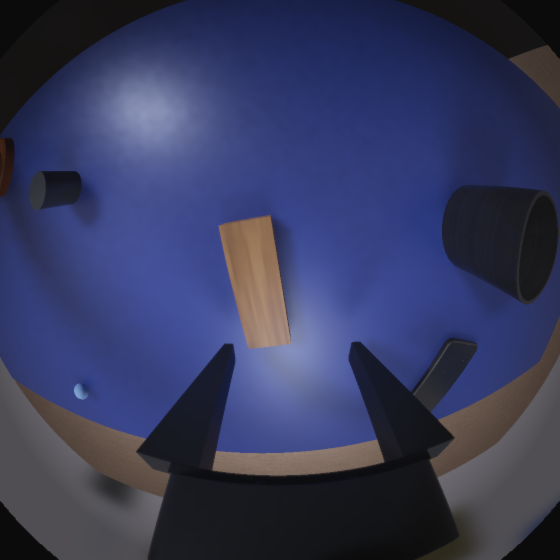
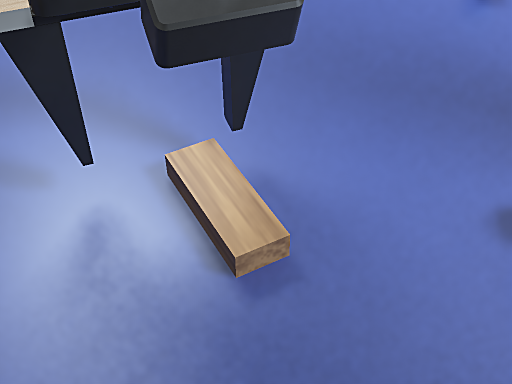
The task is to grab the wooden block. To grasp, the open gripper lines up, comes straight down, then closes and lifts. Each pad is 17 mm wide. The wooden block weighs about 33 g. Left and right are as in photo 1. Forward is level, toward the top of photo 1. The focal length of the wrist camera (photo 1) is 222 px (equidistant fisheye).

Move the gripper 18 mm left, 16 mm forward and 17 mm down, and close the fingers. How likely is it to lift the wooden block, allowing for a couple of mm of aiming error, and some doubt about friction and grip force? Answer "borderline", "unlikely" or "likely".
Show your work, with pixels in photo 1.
Open fingertips: (213, 321) and (324, 321)
Their height above the table: 14 mm
Way in: clear.
The fingers overlap it by 4 mm from their tips.
Width at the pads: 37 mm
Once gripped, the pads press on it about 10° from head-on.
Weight: about 33 g
Center of mass: (258, 286), 28 mm horizontally from the middle of where it's gripped
The pads can hold that.
Answer: likely
